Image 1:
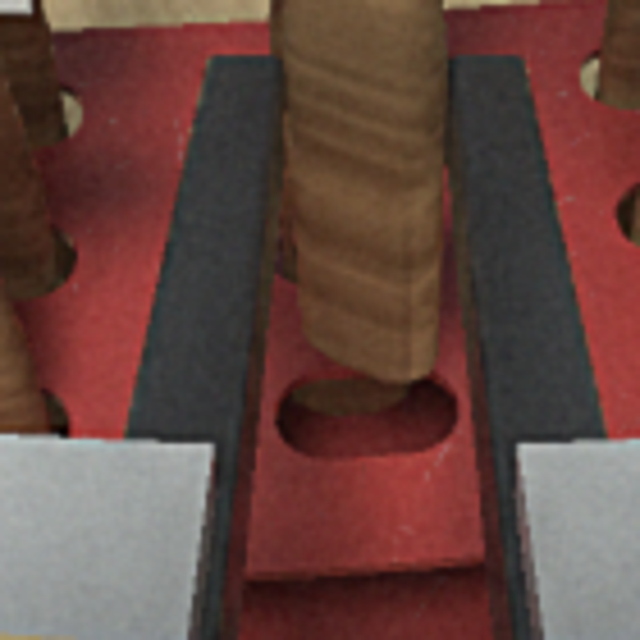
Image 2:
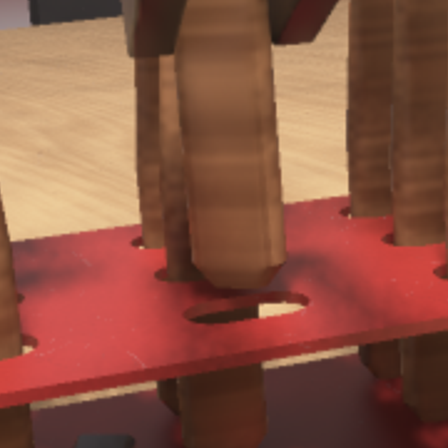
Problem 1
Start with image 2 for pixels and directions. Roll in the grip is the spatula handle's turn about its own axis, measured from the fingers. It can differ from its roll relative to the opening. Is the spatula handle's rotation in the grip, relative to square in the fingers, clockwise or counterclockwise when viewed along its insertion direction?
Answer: Clockwise

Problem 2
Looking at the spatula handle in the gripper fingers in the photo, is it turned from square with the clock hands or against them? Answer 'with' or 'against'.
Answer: with

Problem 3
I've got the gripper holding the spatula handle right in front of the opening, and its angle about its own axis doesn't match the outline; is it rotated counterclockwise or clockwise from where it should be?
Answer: It's rotated 32° clockwise from where it should be.

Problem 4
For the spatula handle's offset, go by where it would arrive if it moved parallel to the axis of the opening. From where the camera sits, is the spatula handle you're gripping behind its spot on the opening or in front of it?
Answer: Behind

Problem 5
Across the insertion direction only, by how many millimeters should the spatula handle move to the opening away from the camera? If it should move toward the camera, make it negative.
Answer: -5.7 mm

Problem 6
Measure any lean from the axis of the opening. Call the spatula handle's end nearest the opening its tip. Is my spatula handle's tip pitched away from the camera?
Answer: Yes.

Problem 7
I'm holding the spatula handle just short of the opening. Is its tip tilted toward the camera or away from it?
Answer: Away from the camera.
